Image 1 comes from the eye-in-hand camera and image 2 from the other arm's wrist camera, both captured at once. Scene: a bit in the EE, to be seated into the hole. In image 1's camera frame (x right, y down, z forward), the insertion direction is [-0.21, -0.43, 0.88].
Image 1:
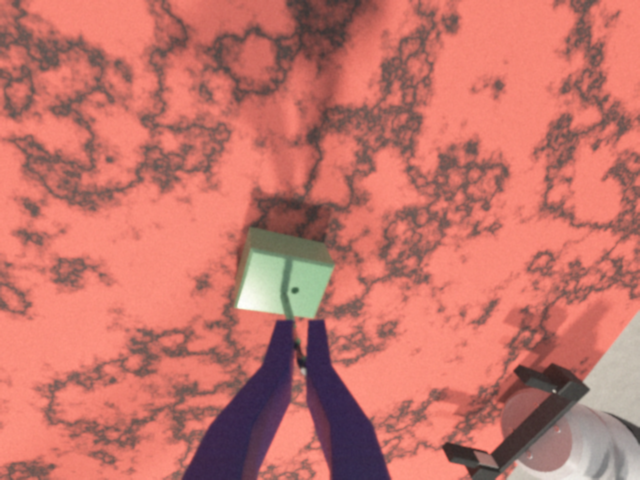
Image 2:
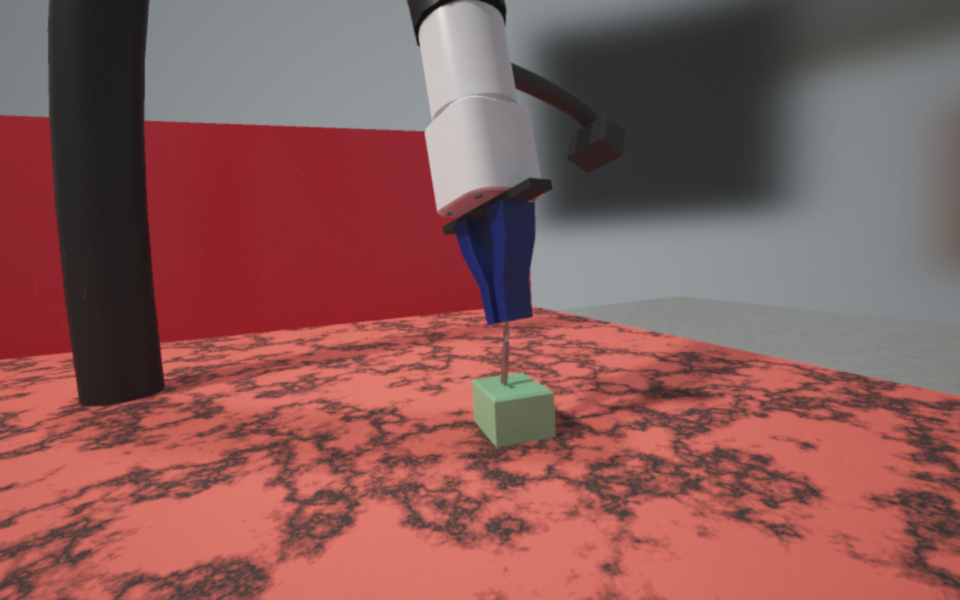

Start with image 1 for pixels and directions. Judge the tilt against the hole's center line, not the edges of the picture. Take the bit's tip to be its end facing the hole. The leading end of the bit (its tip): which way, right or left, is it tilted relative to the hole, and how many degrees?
Left, 2.4°
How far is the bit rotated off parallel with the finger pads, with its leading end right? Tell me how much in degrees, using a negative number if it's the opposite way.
-13.9
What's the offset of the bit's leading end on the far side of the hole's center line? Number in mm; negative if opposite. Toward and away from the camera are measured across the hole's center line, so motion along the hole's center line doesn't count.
0.7
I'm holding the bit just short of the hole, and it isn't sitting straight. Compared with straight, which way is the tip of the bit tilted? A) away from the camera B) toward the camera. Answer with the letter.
A
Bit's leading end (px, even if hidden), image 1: (283, 295)
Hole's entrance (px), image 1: (295, 290)
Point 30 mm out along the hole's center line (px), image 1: (304, 327)
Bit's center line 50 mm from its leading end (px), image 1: (300, 357)
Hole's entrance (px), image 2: (512, 387)
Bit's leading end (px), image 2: (503, 383)
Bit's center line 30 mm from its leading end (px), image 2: (506, 335)
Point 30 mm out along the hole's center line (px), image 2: (510, 339)
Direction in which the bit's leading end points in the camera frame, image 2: [-0.05, 1.00, 0.07]
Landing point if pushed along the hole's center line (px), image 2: (504, 385)
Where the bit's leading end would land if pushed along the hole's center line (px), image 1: (283, 294)
